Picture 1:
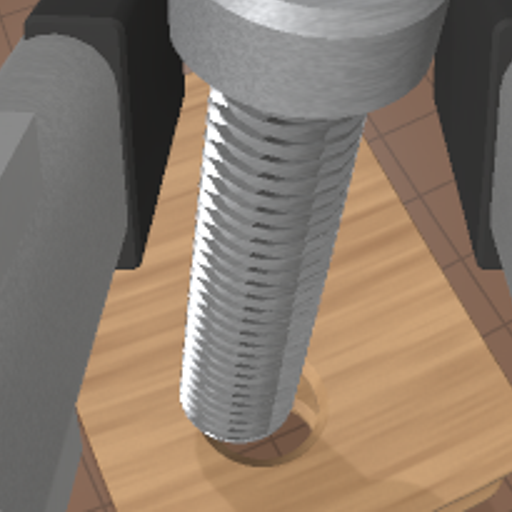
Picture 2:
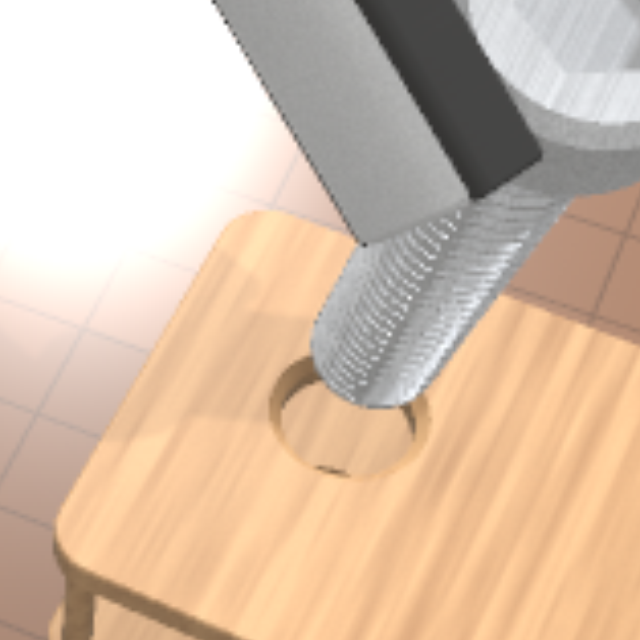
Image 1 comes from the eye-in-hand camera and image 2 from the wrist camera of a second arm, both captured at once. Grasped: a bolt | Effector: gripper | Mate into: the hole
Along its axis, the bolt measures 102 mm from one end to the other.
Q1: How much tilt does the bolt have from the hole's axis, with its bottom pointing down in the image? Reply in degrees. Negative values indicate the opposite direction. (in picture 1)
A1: 14
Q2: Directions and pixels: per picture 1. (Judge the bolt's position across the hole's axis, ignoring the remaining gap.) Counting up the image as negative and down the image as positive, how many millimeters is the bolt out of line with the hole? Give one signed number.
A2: +1.6 mm
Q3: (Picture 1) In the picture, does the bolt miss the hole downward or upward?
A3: It misses downward in the picture.
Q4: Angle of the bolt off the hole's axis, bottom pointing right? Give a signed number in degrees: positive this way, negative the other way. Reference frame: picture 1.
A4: -7
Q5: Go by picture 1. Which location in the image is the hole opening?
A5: (262, 405)
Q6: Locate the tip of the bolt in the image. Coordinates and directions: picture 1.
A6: (235, 397)
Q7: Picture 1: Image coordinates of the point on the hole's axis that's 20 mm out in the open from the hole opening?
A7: (257, 377)
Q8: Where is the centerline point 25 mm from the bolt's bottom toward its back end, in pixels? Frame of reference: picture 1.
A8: (248, 324)
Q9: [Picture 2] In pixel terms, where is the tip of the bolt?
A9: (374, 349)
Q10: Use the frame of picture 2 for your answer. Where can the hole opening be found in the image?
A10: (349, 413)
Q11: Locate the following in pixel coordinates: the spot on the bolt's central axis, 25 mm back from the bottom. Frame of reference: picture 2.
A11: (415, 286)
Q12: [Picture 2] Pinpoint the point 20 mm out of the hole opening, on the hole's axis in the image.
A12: (370, 336)
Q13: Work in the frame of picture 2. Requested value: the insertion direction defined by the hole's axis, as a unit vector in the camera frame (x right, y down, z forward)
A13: [0.04, 0.51, 0.86]
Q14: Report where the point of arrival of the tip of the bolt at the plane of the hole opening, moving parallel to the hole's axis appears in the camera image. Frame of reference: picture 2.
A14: (362, 393)
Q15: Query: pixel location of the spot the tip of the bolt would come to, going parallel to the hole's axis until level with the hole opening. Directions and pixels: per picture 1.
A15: (239, 412)
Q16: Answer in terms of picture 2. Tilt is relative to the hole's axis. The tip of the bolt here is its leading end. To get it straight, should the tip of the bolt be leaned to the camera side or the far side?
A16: Lean it 14° to the camera side.
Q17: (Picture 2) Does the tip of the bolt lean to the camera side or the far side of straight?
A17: It leans to the far side, by 14°.
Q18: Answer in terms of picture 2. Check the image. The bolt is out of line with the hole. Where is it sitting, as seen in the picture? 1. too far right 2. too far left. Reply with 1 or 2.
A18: 1
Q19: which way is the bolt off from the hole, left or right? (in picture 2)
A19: right
